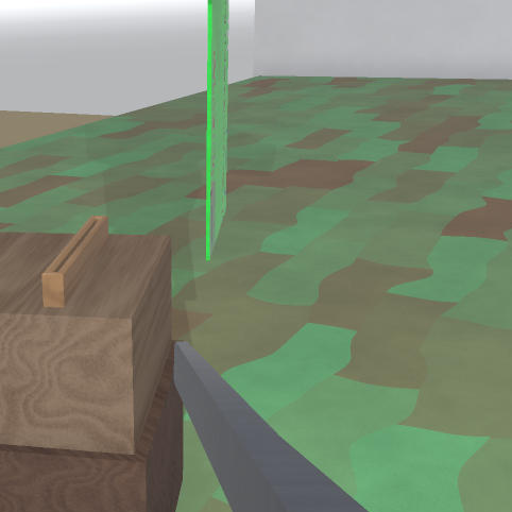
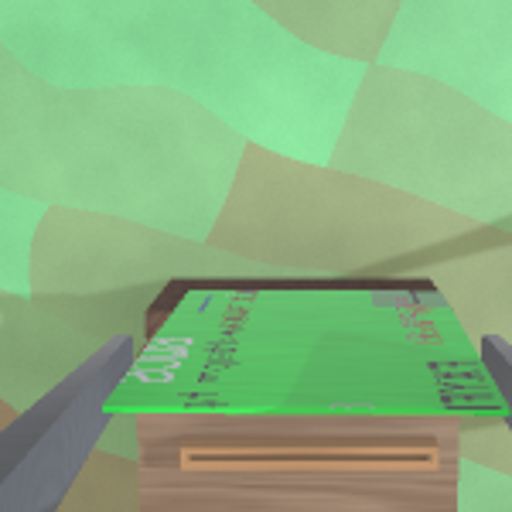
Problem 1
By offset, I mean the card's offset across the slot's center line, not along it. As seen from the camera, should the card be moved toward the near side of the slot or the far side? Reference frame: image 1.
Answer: far
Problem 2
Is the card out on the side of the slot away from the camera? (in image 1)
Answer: No
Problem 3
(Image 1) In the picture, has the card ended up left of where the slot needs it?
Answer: No
